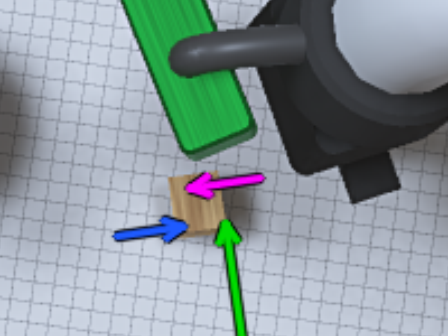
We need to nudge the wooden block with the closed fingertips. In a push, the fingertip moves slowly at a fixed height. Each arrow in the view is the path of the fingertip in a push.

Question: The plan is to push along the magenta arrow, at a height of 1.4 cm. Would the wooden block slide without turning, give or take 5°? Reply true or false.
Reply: false
